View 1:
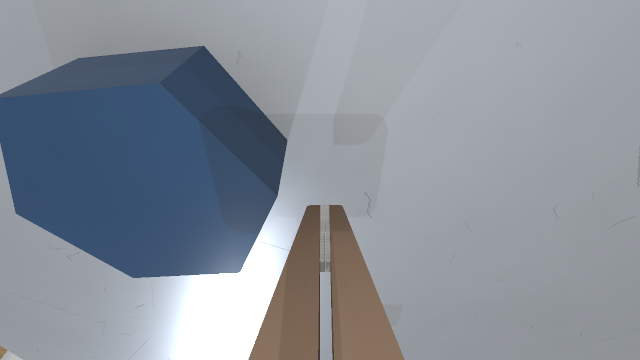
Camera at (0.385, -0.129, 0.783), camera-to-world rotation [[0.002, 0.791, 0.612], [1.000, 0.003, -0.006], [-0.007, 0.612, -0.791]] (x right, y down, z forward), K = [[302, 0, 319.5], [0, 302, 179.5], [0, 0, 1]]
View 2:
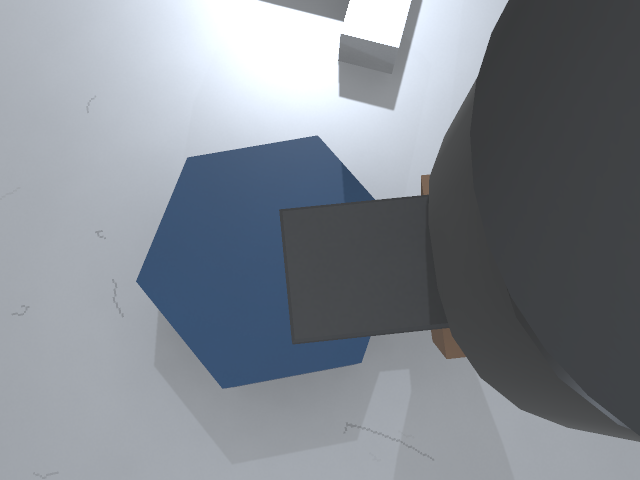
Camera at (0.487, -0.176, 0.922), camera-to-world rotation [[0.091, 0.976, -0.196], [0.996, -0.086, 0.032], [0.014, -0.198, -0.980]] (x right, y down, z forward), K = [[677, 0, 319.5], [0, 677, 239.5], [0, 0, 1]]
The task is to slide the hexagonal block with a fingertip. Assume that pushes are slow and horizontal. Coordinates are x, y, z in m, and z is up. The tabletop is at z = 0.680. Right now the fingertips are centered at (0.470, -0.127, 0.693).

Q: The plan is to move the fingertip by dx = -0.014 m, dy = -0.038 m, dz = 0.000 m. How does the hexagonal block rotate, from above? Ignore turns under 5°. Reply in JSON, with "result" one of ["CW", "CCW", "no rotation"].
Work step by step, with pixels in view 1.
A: The push goes from (324, 209) to (225, 181).
In view 1, it goes mostly left.
The center of mass is at (165, 173). Projected to the push's height, it's at (169, 167).
The push's line passes through the center of mass.
Pushing left, through the center of mass, slides it with almost no turn.
Answer: {"result": "no rotation"}
